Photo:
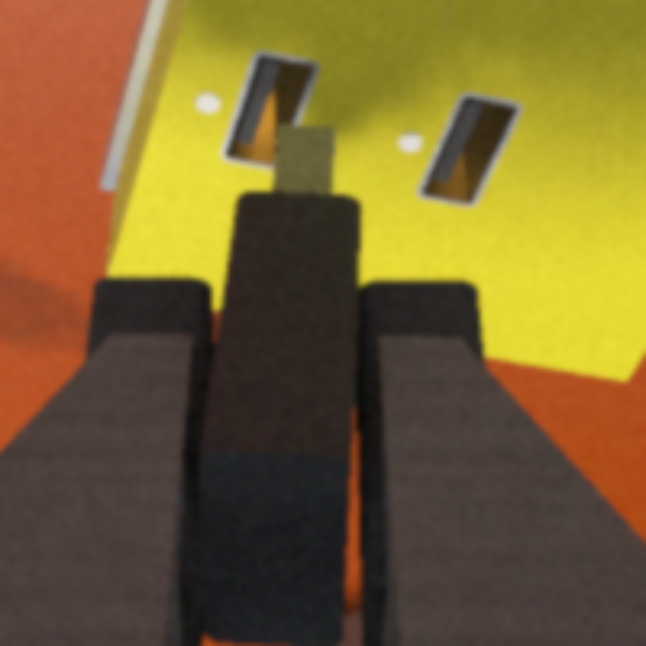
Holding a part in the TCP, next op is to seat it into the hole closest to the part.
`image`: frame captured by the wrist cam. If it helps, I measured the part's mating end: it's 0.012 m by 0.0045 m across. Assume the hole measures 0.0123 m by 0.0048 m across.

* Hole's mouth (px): (268, 112)
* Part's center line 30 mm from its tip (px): (282, 459)
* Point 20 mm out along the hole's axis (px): (264, 295)
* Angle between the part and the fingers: 9°
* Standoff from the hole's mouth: 9 mm
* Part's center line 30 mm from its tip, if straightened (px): (305, 506)
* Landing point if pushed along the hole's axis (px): (305, 111)
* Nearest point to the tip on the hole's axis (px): (266, 186)
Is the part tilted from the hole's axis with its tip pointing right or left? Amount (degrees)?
Right, 3°
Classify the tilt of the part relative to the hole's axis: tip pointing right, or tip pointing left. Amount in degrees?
Right, 3°
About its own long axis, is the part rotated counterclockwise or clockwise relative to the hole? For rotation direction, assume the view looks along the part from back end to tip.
Counterclockwise
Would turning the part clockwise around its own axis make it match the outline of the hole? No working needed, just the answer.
Yes
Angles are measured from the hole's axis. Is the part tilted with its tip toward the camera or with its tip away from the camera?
It's tilted 9° with its tip away from the camera.
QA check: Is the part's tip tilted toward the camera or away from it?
The tip is tilted 9° away from the camera.
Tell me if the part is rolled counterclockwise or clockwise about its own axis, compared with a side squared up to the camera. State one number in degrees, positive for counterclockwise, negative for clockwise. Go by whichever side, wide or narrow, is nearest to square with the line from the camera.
3
